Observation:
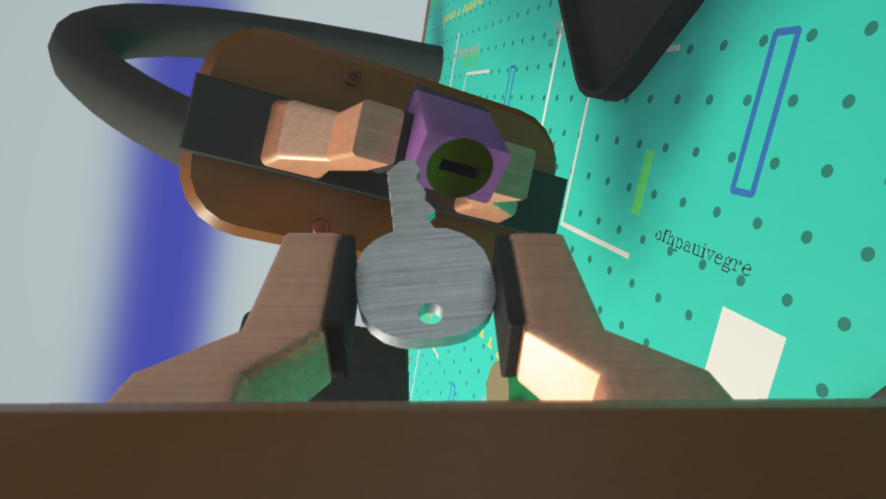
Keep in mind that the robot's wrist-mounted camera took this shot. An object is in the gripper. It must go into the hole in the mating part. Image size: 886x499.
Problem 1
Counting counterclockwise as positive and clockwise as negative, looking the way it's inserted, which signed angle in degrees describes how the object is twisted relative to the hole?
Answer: 21°

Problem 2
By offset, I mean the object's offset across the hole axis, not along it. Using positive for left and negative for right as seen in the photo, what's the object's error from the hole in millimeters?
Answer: +10.1 mm

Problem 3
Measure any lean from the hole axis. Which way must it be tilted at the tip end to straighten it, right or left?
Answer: left

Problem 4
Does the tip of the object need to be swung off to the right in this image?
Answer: No.

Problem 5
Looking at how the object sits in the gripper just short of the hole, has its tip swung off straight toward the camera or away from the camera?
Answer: Its tip has swung 11° toward the camera.

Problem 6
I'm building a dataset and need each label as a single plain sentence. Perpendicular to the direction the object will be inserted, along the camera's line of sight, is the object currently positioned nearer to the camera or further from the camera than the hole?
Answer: It is positioned nearer to the camera.

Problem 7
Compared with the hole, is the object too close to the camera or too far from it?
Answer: Too close
